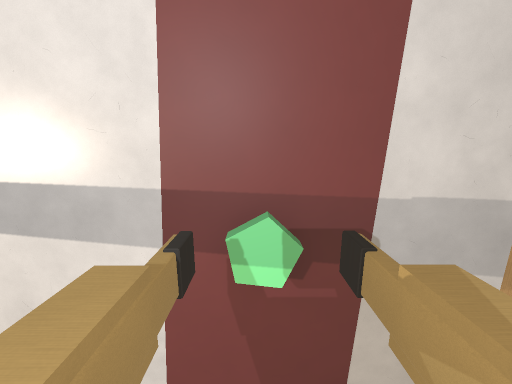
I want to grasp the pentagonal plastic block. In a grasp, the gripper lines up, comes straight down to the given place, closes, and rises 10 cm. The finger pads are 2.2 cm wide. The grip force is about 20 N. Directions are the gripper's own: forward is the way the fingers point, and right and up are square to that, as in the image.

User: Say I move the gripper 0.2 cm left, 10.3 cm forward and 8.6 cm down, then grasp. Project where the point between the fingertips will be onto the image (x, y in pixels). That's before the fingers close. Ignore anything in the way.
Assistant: (259, 280)

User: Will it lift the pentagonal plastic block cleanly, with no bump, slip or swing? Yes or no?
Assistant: Yes

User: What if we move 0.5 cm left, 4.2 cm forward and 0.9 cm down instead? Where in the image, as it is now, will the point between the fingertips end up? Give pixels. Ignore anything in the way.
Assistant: (257, 236)

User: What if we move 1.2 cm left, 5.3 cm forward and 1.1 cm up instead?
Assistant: (248, 207)

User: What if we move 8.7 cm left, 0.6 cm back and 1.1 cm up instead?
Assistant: (100, 237)

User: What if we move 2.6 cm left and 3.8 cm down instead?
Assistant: (222, 311)

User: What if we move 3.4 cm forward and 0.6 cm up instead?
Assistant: (264, 221)

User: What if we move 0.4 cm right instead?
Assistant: (275, 252)

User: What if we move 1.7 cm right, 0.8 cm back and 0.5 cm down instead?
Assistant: (301, 268)

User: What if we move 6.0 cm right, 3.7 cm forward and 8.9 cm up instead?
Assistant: (358, 97)
